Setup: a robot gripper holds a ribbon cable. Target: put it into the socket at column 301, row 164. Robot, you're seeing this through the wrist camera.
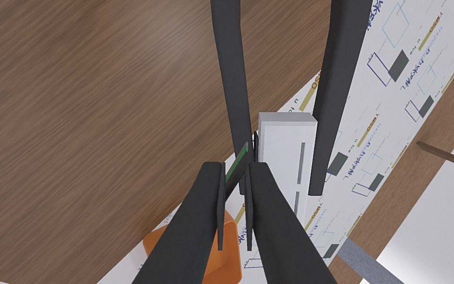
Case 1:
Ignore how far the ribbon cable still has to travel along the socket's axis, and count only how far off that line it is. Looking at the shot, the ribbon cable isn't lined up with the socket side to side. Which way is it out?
Left
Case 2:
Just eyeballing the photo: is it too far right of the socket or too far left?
It's too far left.
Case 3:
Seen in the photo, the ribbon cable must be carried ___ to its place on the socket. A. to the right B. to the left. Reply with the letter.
A
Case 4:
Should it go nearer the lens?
No
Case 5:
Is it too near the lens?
Yes
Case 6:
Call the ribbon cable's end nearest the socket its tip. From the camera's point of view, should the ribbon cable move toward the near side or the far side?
Toward the far side.
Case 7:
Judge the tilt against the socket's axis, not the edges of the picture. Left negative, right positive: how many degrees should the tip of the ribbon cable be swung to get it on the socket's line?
-3°
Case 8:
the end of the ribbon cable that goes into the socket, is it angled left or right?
right
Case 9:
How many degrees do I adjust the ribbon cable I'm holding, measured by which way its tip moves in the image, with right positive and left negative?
-3°
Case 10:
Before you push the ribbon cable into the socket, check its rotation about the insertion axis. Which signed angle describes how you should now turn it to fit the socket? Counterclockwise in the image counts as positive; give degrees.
+28°
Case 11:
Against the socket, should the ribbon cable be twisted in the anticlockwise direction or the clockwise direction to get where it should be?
anticlockwise
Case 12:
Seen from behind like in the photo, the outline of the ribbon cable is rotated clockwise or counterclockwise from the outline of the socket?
clockwise
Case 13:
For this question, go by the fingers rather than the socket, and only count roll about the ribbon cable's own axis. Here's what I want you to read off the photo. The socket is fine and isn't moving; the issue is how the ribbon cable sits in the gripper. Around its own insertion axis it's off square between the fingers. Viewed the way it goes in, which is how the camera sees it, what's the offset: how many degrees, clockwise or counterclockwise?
28 degrees clockwise
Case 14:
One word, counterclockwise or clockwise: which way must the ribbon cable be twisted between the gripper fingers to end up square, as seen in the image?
counterclockwise
